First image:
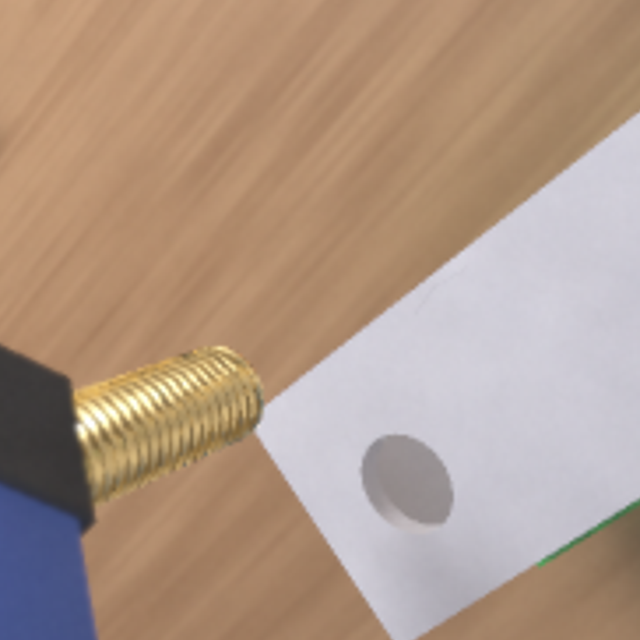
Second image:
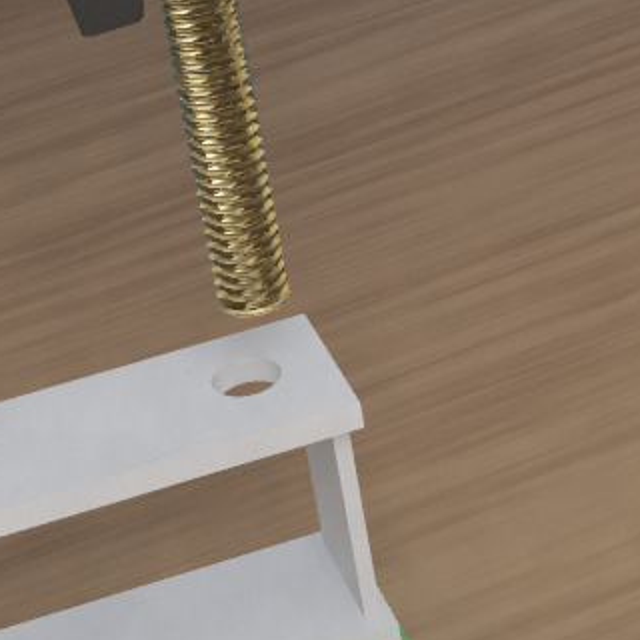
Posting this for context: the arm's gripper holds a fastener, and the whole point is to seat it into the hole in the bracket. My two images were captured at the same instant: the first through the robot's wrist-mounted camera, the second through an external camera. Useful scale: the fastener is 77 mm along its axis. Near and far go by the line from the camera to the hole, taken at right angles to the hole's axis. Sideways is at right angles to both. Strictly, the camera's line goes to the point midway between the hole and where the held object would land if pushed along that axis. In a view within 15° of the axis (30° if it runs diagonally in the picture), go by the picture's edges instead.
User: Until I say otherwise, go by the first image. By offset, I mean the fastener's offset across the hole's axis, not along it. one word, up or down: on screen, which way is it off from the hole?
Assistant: up
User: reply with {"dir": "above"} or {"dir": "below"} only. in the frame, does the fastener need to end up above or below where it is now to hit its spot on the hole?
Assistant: {"dir": "below"}
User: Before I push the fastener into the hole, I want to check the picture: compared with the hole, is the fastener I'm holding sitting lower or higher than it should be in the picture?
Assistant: higher
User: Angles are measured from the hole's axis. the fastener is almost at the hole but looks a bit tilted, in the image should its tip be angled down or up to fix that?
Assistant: its tip should be angled down.
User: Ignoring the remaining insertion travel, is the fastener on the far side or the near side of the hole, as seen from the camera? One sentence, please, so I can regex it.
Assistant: It is on the far side.
